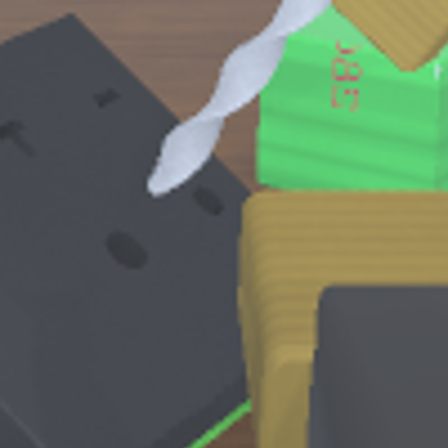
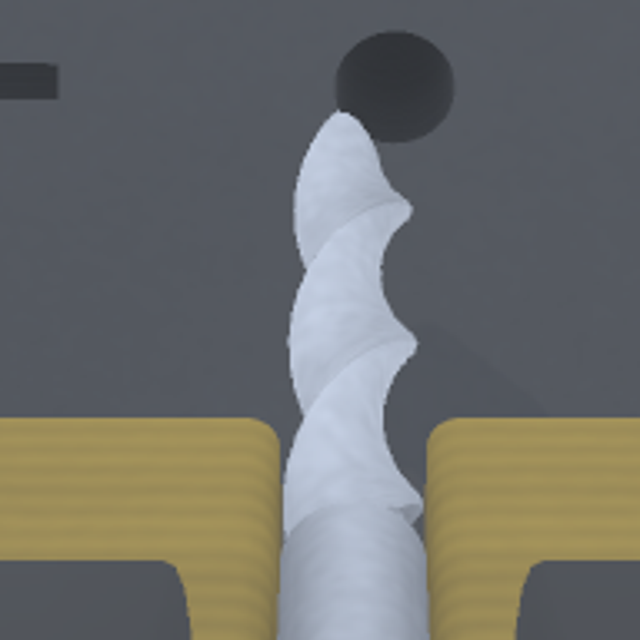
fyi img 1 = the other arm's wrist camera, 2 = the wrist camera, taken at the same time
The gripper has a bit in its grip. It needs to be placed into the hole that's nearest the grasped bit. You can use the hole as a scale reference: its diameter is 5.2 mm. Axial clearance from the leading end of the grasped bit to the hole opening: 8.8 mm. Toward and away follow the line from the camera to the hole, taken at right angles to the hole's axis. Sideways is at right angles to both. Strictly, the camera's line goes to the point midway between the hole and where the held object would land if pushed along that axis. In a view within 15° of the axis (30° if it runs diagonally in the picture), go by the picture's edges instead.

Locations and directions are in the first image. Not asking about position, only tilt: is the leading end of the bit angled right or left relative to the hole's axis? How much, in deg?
0°
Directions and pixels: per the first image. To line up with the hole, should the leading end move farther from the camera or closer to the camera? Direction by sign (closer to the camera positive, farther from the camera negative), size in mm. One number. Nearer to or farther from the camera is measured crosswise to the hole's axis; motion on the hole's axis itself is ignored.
0.7
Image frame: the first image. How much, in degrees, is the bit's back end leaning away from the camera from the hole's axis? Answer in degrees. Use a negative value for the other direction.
0
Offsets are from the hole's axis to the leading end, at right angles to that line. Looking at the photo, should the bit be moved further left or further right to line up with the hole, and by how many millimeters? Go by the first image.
Further right, 1.7 mm
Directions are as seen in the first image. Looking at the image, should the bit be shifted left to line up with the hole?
No
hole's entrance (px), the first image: (126, 250)
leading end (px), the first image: (158, 183)
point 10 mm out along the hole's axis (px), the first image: (175, 189)
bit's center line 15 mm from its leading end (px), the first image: (235, 85)
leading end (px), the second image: (353, 162)
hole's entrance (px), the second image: (394, 88)
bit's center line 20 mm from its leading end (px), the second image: (353, 390)
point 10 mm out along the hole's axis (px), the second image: (397, 182)
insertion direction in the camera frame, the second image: [0.00, -0.49, 0.87]
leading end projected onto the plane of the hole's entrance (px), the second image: (353, 80)
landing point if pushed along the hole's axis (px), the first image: (116, 237)
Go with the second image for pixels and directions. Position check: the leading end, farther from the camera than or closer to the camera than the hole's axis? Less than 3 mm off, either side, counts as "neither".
neither
